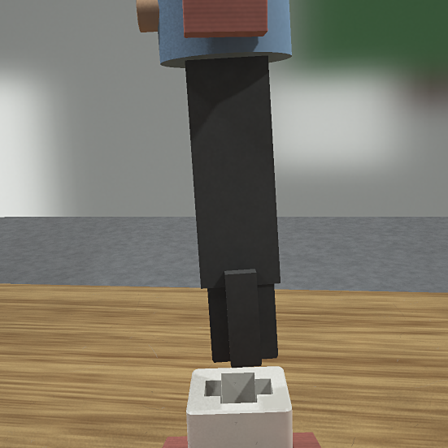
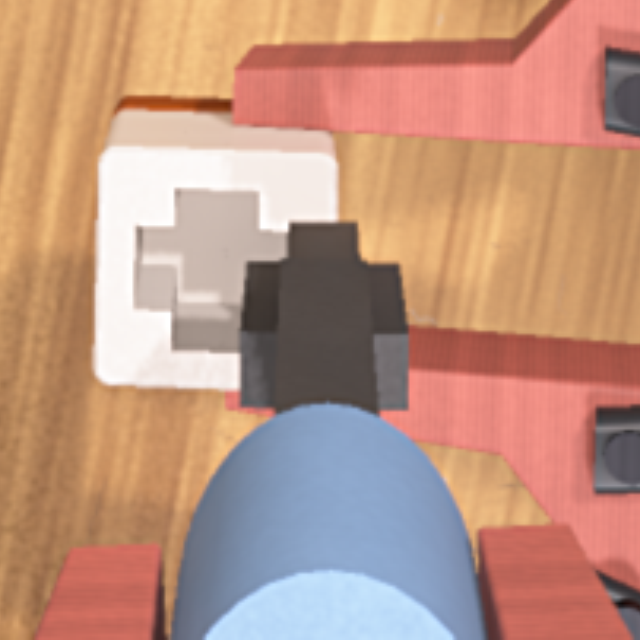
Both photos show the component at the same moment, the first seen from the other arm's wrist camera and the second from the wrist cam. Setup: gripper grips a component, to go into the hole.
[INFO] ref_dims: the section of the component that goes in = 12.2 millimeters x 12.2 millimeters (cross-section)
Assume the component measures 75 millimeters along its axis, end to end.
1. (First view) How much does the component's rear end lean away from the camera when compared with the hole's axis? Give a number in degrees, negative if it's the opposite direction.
1
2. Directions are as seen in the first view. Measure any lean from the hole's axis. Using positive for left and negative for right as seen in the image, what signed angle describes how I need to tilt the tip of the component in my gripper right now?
2°
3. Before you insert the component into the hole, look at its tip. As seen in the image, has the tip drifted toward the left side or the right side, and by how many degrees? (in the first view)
The right side, 2 degrees
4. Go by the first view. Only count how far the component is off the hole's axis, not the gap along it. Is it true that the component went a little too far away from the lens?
No
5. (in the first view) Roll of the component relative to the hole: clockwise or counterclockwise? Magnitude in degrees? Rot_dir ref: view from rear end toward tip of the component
2° counterclockwise
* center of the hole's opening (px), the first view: x=238, y=387
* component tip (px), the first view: x=244, y=355
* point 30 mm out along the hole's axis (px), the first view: x=233, y=245
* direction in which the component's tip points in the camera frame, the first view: [0.06, 0.99, 0.10]
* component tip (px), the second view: x=323, y=294
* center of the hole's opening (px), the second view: x=215, y=270
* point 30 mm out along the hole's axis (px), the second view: x=206, y=389
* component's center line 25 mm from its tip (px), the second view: x=324, y=411
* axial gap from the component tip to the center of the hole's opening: 10.5 mm
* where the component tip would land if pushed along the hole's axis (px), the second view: x=319, y=258
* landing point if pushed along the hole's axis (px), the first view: x=246, y=407
